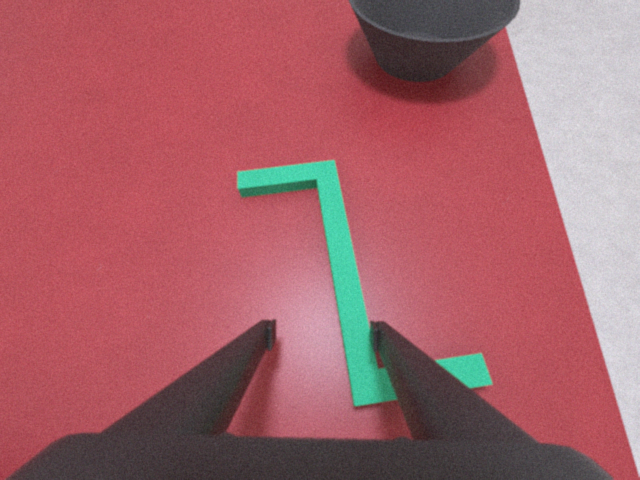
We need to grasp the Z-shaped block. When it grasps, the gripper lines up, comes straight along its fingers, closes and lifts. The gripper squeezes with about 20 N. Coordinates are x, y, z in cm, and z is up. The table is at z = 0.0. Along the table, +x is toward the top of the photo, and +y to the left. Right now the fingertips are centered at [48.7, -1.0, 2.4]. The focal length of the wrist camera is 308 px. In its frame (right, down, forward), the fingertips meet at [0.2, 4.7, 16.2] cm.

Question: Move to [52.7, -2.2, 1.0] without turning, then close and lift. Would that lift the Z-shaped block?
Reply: Yes

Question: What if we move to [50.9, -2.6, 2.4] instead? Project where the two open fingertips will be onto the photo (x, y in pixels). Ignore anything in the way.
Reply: [308, 288] and [397, 289]

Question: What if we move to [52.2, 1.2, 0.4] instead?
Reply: [250, 280] and [326, 281]
